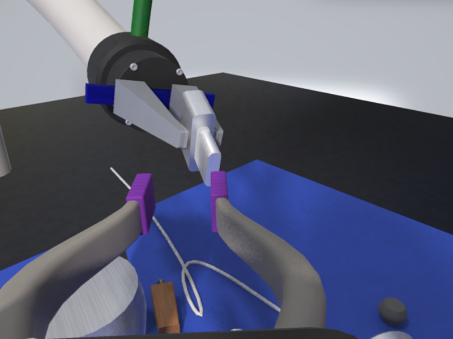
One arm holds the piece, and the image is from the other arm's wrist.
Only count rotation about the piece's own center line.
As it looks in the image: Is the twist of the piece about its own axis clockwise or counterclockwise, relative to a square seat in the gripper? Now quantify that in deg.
12.3° counterclockwise

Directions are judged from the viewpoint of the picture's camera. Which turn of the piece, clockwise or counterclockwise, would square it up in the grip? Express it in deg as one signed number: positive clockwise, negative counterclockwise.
12.3
